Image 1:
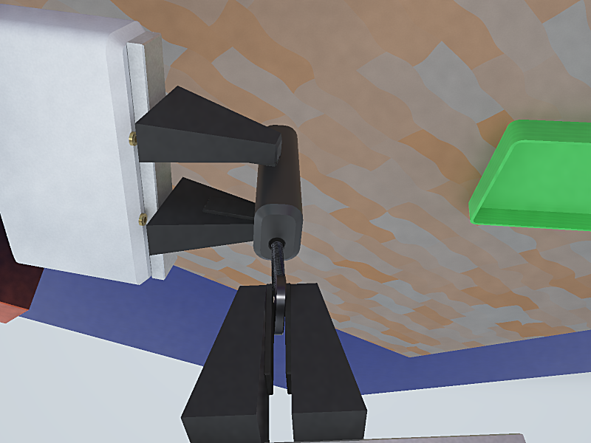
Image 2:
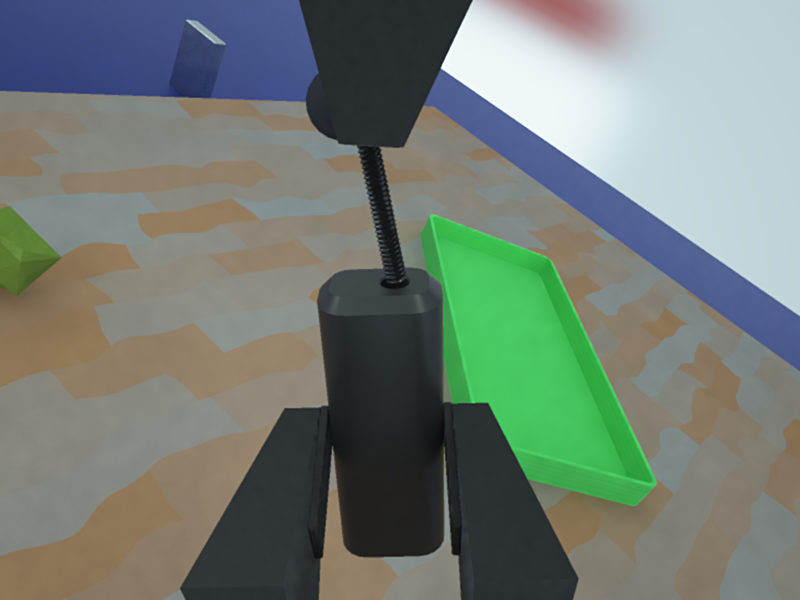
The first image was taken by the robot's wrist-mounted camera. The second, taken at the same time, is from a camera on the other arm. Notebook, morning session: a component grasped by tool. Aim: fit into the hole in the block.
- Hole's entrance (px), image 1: [276, 244]
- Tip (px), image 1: [277, 246]
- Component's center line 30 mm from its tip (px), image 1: [279, 299]
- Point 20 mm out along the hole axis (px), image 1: [276, 286]
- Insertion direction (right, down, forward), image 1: [-0.03, -0.57, 0.82]
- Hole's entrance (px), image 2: [394, 281]
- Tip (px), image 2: [396, 279]
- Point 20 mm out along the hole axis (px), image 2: [390, 175]
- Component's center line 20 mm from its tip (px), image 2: [374, 173]
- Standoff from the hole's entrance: 0.4 mm
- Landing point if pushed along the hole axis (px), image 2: [396, 281]
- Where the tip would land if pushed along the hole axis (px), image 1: [277, 245]
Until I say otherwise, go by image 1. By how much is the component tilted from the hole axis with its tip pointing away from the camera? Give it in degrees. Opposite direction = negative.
8.4
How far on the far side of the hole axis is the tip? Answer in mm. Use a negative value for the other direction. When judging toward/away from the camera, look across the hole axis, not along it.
0.3
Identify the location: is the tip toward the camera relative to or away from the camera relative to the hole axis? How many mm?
Away, 0.3 mm
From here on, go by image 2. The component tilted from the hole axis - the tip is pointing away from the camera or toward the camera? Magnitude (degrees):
Toward, 1.3 degrees
